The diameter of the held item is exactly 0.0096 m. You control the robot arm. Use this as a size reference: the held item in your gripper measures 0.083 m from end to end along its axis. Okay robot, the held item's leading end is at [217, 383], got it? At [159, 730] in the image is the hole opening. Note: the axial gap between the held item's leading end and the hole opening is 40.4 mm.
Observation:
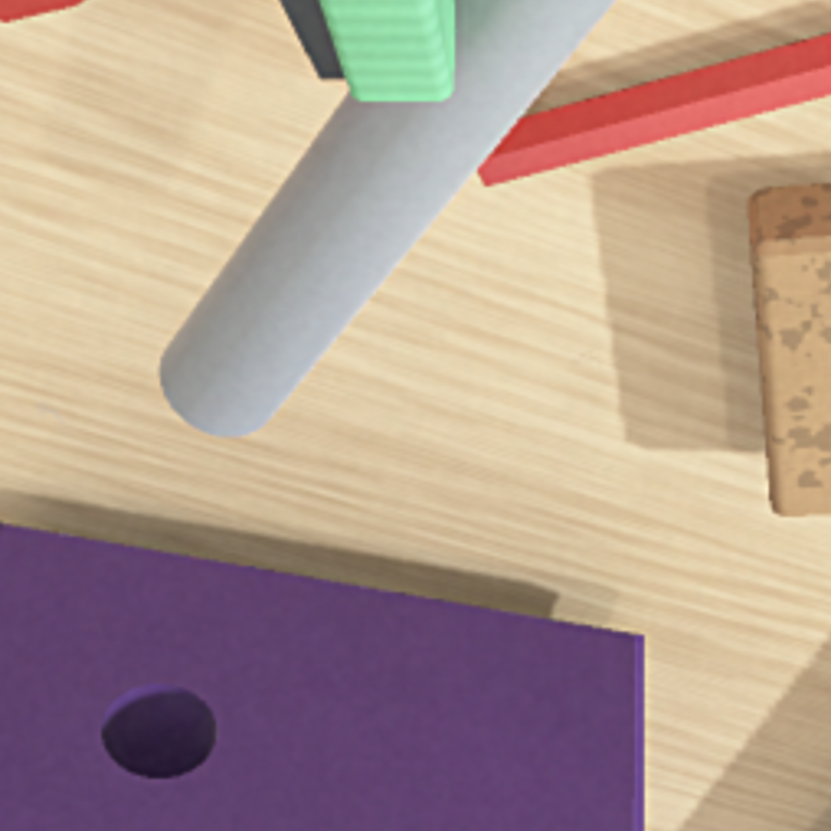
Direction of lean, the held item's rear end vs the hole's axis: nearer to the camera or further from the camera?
nearer
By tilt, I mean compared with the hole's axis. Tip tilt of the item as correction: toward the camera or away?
As correction, the tip should be tilted 13° toward the camera.
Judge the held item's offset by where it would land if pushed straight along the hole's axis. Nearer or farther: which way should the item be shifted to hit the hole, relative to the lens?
Nearer
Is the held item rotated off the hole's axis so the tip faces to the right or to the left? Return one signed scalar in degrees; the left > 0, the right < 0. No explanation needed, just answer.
15
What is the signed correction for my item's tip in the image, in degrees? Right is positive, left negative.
15°
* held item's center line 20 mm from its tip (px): [321, 248]
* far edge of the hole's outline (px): [168, 684]
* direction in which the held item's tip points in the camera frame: [-0.50, 0.54, 0.67]
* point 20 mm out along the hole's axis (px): [187, 580]
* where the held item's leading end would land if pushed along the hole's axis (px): [157, 710]
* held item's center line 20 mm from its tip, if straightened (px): [255, 181]
